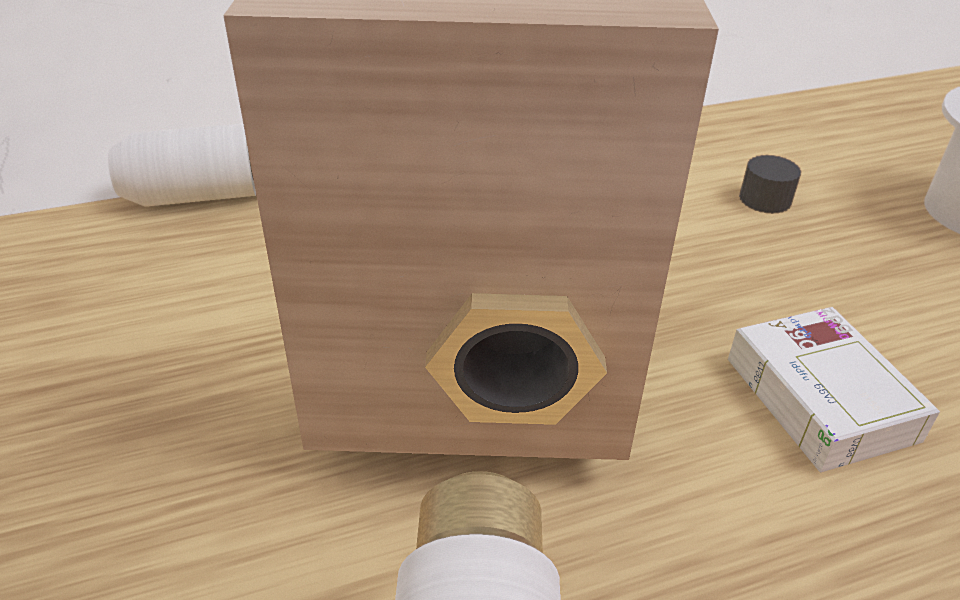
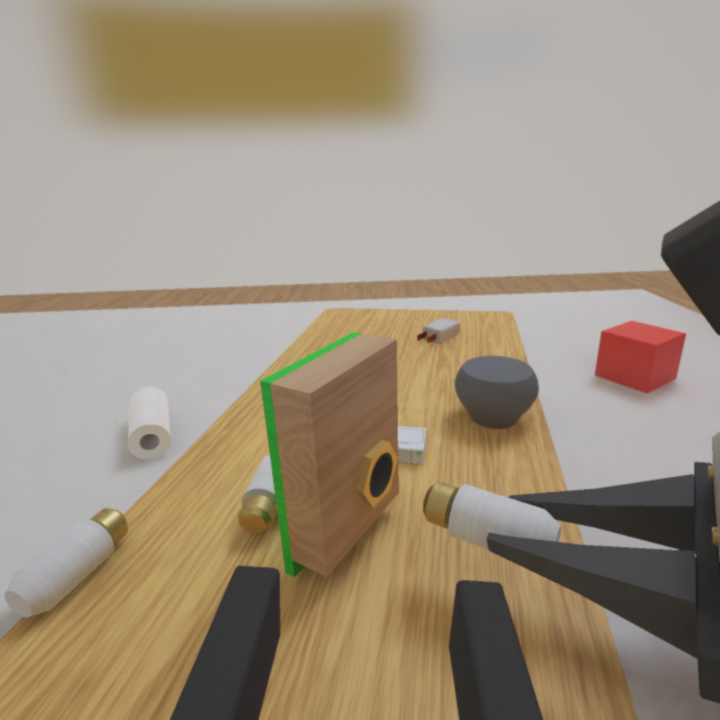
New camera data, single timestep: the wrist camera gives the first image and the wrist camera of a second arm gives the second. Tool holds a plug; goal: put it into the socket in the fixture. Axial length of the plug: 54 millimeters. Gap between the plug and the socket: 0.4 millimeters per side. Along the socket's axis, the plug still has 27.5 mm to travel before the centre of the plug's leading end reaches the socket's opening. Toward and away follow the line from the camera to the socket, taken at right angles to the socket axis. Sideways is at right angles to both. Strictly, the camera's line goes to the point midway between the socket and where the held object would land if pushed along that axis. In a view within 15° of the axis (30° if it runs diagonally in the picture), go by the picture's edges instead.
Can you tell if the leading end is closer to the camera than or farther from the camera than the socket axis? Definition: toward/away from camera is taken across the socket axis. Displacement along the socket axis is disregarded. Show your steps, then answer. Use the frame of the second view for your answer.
The second view: leading end at (429, 499), socket at (381, 474)
The first view: leading end at (481, 497), socket at (516, 370)
Let g be the gap along the axis, d the offset away from the second view's camera, and s the offset downward in the second view
s ≈ 3.6 mm
In the second view it looks 23.1 mm out along the axis: 0.91 g + 0.42 d = 23.1
In the first view it looks -5.5 mm across the axis (right is positive): 0.72 d - 0.69 s = -5.5
Solving: g = 27.3 mm, d = -4.2 mm
Answer: Closer
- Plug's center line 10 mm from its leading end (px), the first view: (479, 556)
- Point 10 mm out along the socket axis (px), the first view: (516, 412)
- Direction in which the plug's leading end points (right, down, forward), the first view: [0.03, -0.64, 0.77]
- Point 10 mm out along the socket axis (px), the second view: (399, 481)
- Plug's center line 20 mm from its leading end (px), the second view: (472, 514)
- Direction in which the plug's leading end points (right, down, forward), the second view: [-0.85, -0.17, 0.50]
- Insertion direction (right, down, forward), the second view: [-0.85, -0.17, 0.50]
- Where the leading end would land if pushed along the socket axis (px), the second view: (375, 481)
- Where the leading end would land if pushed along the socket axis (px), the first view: (484, 369)

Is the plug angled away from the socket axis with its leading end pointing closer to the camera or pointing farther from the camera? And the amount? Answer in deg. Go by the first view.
0°
